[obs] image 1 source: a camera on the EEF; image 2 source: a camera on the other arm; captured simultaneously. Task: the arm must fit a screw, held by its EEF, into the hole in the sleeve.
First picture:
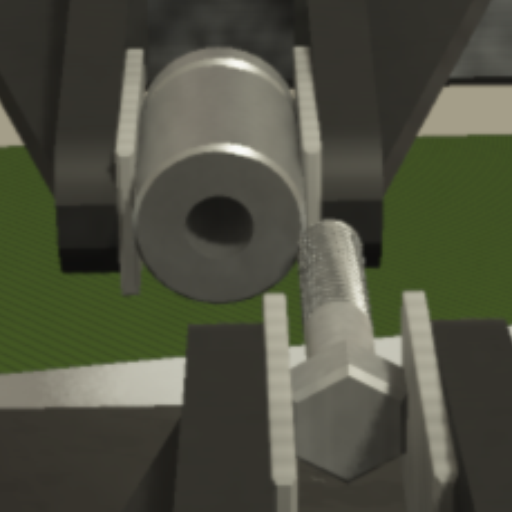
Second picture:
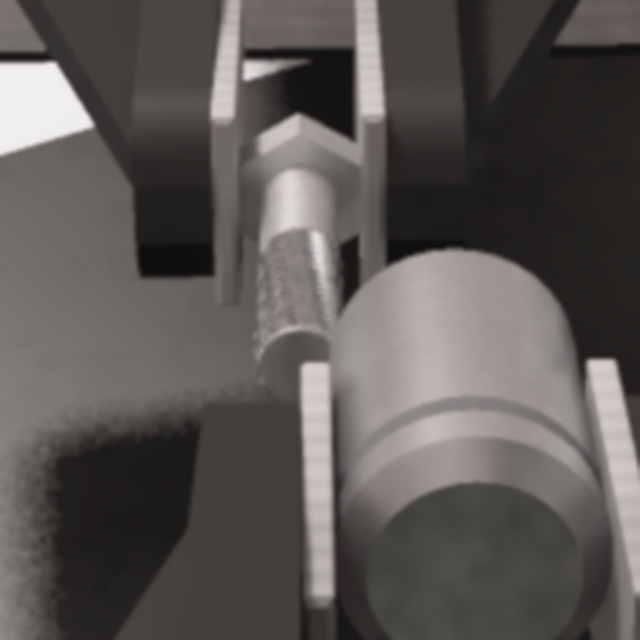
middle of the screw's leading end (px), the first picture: (328, 248)
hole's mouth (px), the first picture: (219, 227)
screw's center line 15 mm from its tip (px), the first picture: (338, 335)
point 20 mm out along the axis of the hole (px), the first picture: (219, 344)
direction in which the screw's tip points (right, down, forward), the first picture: [-0.02, -0.45, 0.89]
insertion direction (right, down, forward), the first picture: [-0.02, -0.45, 0.89]
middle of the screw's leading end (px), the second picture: (299, 367)
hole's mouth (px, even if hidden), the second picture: (451, 360)
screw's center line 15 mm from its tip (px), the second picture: (299, 259)
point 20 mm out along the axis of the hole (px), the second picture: (436, 219)
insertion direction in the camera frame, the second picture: [0.02, 0.46, -0.89]
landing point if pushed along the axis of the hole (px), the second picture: (299, 380)
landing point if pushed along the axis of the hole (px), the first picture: (327, 238)

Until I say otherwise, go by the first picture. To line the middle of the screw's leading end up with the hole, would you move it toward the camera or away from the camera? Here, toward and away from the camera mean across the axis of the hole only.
toward

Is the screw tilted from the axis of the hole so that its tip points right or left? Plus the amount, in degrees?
0°

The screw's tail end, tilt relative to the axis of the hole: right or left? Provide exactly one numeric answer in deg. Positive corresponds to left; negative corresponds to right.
0
